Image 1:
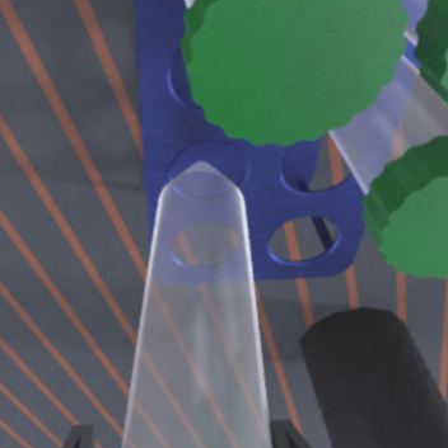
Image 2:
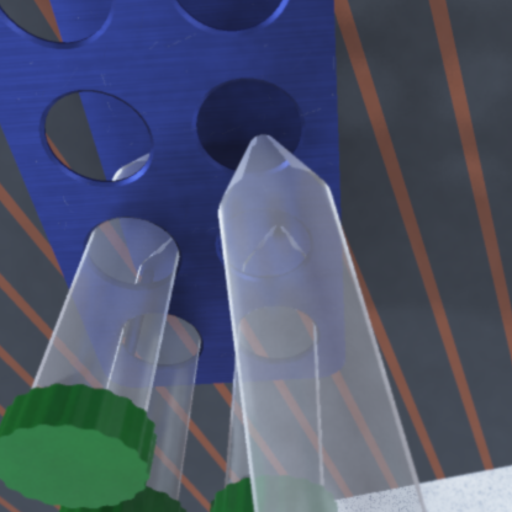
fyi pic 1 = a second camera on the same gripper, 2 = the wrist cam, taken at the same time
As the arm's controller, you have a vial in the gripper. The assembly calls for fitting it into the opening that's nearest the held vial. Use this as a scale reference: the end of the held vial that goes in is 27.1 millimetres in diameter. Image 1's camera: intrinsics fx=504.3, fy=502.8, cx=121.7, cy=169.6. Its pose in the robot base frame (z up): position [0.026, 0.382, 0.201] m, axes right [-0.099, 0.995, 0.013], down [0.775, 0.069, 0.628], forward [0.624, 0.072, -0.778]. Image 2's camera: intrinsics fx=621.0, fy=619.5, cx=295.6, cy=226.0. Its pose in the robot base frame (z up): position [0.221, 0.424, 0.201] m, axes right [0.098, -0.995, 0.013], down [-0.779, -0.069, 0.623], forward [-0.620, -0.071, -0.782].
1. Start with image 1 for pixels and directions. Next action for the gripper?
Swing the vial's tail end 6° to the right and 11° away from the viewer, pivoting on its tip. Shift the vial 3 mm to the right and 4 mm away from the viewer. Then guide it straight in.
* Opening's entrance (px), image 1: (209, 172)
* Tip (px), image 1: (201, 169)
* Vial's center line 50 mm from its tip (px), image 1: (199, 260)
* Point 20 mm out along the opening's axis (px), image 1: (218, 210)
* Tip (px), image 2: (262, 145)
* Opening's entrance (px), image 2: (249, 130)
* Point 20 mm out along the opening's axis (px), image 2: (245, 173)
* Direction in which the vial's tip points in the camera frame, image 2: [-0.17, -0.72, 0.67]
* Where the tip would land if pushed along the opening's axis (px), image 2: (262, 141)
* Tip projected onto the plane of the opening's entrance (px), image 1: (200, 166)
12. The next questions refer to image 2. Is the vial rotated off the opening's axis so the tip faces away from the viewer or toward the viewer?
Toward
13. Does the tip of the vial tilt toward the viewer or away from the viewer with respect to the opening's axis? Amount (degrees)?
Toward, 7°
